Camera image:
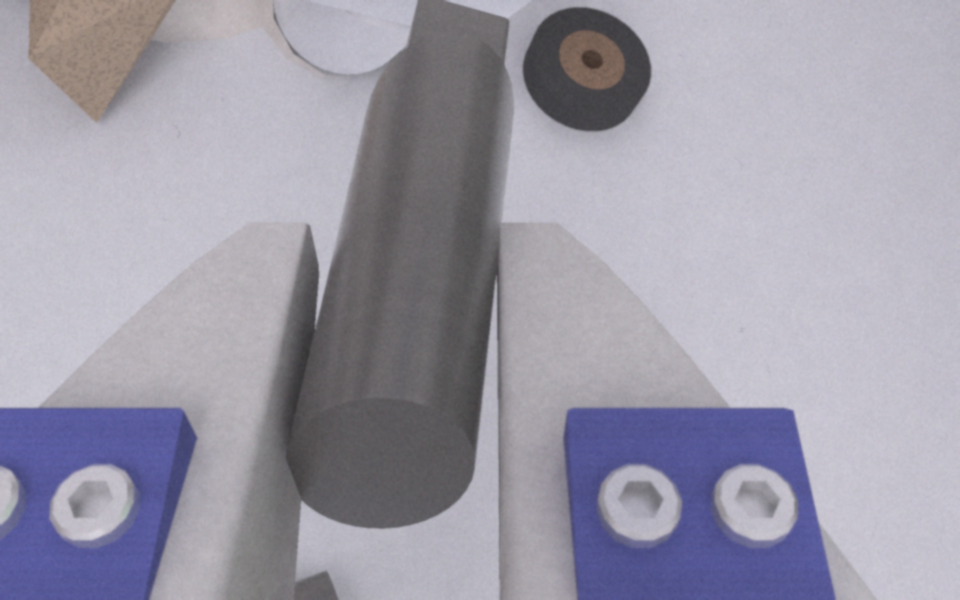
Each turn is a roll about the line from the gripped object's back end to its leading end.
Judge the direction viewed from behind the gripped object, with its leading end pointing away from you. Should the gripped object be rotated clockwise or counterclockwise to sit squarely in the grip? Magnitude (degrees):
counterclockwise, 15°
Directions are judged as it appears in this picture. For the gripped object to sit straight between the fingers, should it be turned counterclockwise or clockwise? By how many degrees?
counterclockwise, 15°
